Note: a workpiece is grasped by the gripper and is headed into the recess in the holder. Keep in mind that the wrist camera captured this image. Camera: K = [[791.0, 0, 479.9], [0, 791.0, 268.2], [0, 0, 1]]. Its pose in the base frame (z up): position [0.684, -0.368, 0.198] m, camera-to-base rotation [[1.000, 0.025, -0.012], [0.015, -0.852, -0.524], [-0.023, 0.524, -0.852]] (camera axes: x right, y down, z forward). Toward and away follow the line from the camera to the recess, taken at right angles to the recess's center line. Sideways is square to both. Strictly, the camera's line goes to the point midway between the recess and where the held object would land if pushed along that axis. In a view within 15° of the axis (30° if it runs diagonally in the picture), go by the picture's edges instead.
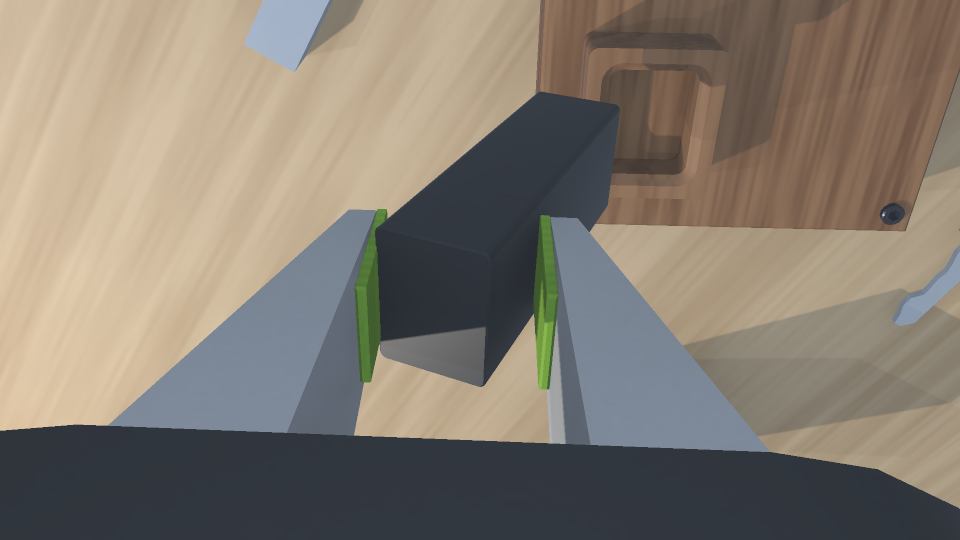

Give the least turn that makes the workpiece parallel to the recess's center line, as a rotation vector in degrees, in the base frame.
[1, 22, 0]

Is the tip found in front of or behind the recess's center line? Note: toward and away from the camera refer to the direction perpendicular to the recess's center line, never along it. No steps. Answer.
In front

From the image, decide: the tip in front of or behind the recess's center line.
In front

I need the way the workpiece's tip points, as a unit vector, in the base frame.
[0.38, -0.01, -0.92]

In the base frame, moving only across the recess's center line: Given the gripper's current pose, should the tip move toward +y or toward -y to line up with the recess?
-y

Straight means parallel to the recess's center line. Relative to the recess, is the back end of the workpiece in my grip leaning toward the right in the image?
No

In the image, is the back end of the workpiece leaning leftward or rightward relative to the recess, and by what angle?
Leftward, 21°

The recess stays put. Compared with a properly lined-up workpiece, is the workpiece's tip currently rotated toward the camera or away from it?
The tip is rotated 9° away from the camera.

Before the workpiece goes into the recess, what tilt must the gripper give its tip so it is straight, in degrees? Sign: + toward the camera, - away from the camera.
+9°

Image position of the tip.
(572, 150)

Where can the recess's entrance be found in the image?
(650, 127)

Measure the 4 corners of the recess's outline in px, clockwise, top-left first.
(612, 72), (703, 74), (686, 178), (601, 176)

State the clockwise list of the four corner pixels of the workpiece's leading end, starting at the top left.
(536, 90), (621, 104), (607, 209), (529, 192)

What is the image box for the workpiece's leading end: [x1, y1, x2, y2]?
[529, 90, 621, 209]

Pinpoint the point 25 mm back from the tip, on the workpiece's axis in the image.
(526, 202)

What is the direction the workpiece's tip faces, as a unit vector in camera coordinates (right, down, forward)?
[0.40, -0.47, 0.79]

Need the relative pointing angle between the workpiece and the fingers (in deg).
22

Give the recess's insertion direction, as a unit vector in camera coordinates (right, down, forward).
[0.02, -0.52, 0.85]

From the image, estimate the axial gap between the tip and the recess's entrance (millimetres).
21.3

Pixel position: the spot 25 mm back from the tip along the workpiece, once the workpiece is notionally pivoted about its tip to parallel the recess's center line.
(584, 210)

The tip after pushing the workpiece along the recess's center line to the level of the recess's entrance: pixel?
(565, 111)
